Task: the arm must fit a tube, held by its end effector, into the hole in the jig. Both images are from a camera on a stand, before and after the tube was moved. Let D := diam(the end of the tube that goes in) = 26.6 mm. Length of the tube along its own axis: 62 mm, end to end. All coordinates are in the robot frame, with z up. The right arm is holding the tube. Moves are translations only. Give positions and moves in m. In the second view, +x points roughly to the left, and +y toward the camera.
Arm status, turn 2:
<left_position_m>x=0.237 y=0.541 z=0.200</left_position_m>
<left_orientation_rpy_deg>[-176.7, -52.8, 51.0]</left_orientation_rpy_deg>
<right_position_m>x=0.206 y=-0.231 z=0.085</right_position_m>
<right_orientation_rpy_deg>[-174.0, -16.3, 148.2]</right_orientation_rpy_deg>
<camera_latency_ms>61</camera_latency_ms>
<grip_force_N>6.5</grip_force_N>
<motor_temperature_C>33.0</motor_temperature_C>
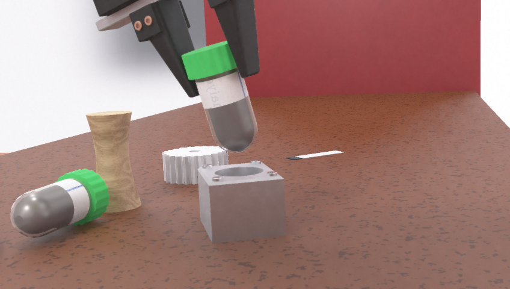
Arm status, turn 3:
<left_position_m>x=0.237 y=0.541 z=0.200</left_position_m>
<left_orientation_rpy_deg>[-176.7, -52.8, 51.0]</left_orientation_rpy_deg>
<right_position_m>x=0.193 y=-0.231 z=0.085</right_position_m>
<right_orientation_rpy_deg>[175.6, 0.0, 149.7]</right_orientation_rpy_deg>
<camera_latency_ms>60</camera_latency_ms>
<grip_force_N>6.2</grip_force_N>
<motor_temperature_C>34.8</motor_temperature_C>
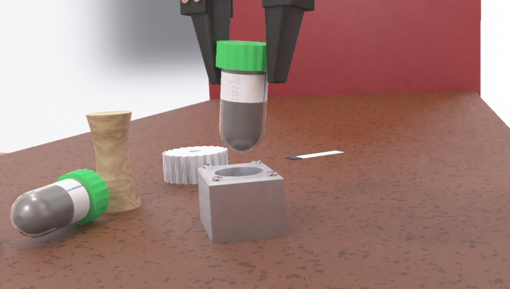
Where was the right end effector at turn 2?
x=0.206 y=-0.231 z=0.085
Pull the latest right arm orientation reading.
[175.6, 0.0, 149.7]
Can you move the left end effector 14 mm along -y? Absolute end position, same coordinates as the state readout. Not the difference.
x=0.237 y=0.527 z=0.200
